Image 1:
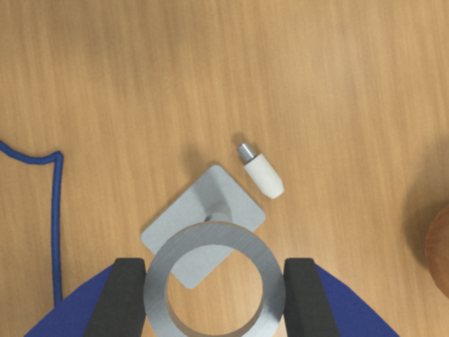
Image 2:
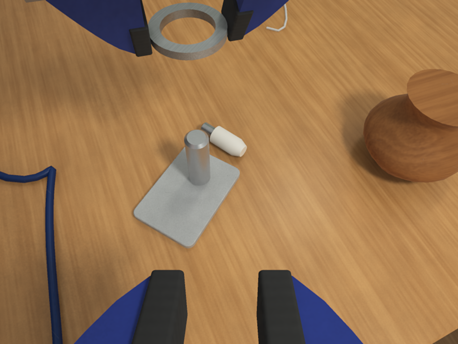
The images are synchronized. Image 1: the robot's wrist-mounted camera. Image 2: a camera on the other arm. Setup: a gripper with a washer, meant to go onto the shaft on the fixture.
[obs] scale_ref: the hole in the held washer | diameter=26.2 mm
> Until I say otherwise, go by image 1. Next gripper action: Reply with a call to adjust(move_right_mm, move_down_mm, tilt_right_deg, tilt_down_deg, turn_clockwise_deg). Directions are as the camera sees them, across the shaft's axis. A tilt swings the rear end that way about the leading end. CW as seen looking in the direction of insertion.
adjust(-0.9, 0.1, 0, 0, 0)
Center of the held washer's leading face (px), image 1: (215, 288)
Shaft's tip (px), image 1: (217, 229)
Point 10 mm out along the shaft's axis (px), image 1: (217, 233)
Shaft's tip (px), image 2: (196, 137)
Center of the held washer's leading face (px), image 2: (188, 34)
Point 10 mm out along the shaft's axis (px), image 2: (195, 127)
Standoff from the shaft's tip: 80.3 mm
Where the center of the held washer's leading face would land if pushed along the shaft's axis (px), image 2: (197, 136)
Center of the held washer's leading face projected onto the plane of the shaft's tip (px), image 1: (219, 228)
